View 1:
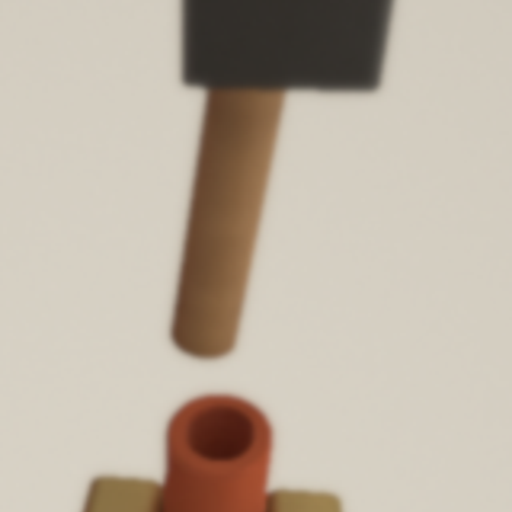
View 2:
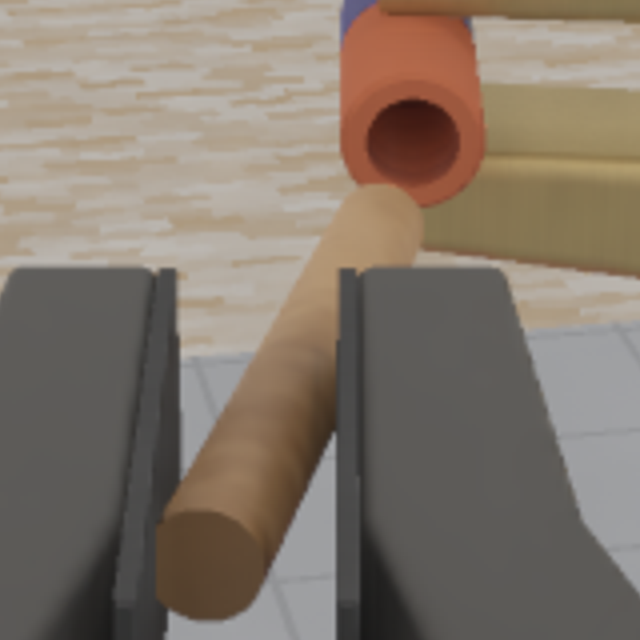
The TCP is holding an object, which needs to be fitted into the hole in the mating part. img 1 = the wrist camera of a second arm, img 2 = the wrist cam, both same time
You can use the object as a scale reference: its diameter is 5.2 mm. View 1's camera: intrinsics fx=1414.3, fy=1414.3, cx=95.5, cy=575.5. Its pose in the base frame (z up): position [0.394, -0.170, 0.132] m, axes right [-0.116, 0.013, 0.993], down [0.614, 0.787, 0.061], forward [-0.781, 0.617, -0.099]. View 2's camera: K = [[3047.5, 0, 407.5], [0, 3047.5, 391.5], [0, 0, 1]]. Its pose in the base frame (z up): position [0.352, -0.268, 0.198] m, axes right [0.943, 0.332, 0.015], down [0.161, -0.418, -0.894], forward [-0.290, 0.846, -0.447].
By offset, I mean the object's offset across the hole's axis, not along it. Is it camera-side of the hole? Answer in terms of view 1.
No.
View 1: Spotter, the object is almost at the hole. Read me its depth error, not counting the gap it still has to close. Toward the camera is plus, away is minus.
-2.1 mm
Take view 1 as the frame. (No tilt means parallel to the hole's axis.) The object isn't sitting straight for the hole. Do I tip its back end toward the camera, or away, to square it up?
Toward
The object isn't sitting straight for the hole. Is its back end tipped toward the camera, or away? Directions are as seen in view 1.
Away
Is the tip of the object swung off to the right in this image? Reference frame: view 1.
No.
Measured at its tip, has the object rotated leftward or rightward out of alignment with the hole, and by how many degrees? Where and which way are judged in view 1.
Leftward, 5°
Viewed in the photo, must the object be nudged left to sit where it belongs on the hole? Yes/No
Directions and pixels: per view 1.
No
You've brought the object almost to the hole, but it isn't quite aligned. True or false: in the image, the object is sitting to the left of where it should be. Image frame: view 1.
True
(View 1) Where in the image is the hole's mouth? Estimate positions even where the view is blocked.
[219, 432]
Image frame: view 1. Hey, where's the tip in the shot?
[203, 337]
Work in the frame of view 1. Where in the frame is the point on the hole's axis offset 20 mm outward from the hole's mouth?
[234, 252]
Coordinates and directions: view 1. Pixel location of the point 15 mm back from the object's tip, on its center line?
[233, 164]
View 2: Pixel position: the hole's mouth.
[413, 143]
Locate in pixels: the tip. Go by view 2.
[379, 227]
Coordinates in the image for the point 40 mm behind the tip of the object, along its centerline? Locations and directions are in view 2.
[246, 484]
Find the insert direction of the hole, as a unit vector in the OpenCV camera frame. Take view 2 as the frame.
[-0.02, -0.42, 0.91]
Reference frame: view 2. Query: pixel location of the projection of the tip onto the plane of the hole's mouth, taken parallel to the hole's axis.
[378, 171]
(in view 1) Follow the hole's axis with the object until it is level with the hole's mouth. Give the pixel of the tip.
[199, 410]
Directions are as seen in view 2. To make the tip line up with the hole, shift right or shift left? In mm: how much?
Right, 2.2 mm
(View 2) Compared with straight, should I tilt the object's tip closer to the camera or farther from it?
Closer to the camera.
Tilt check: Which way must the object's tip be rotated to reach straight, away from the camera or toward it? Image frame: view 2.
The tip must be rotated 5° toward the camera.
